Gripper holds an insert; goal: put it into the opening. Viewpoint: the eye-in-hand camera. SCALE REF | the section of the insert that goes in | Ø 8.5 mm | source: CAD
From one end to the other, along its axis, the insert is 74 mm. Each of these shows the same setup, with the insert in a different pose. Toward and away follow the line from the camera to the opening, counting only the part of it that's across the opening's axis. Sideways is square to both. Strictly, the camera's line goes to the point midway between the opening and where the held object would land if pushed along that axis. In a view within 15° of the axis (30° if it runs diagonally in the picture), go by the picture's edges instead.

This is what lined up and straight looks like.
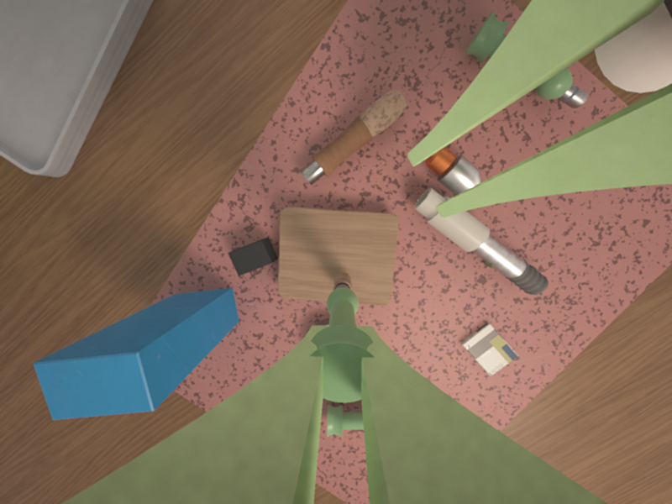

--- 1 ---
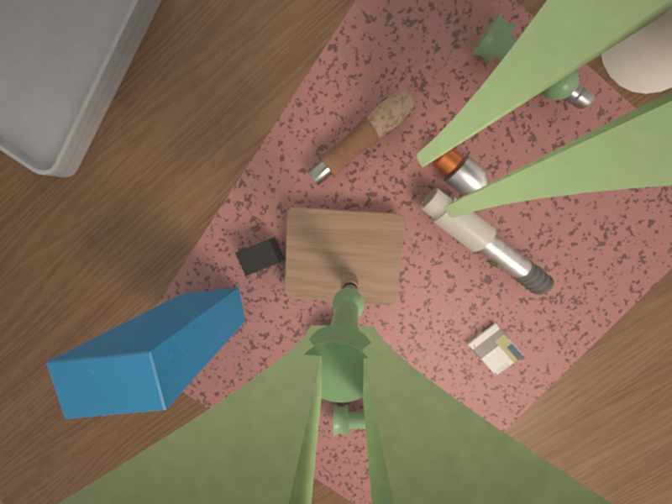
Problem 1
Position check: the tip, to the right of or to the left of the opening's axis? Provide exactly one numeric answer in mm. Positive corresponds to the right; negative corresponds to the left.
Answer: 0.1

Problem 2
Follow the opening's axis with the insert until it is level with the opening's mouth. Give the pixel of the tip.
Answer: (350, 289)

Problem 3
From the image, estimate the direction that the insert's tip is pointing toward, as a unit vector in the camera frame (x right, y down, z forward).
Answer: [0.11, -0.16, 0.98]

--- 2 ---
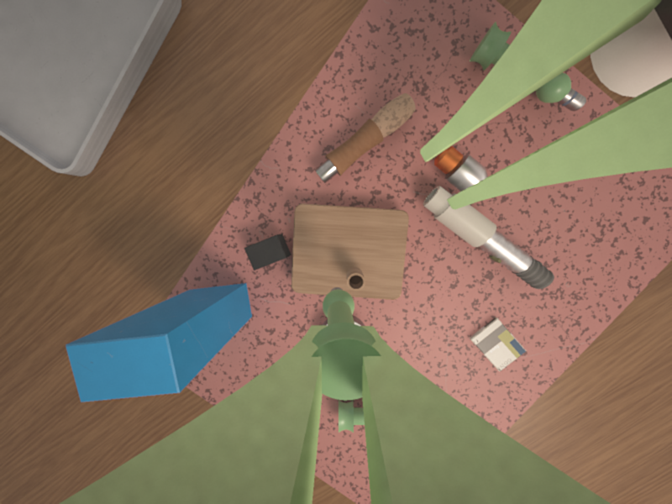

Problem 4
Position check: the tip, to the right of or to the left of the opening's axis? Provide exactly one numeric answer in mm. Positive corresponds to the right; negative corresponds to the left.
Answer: -11.7

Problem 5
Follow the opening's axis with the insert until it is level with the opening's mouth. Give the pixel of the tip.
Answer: (337, 290)

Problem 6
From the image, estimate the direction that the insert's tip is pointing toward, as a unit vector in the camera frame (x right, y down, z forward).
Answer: [-0.03, -0.12, 0.99]

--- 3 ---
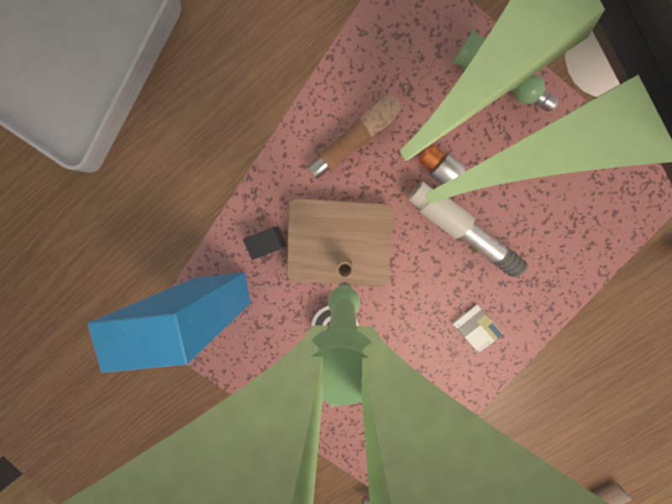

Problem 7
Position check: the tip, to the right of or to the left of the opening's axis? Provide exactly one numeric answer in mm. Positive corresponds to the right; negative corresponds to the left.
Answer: -0.3

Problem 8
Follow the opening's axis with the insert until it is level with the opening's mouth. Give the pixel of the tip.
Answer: (344, 277)

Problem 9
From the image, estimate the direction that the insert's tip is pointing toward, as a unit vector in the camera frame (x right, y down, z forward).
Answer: [0.05, -0.20, 0.98]

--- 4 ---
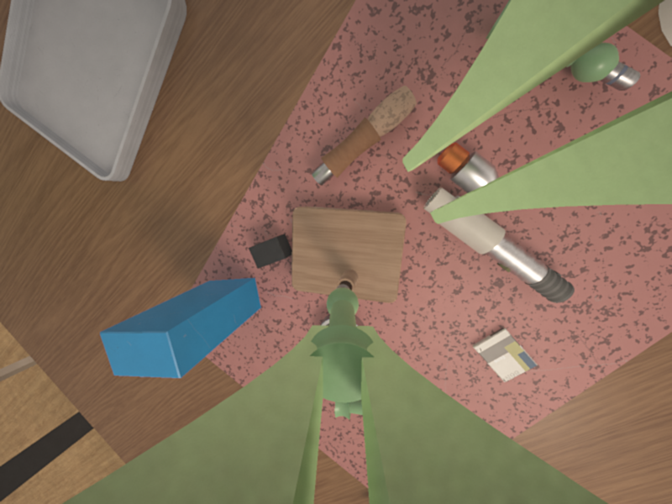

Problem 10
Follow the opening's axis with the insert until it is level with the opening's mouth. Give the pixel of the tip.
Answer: (345, 284)

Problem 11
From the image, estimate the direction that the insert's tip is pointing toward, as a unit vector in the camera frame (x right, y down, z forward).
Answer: [0.03, -0.16, 0.99]
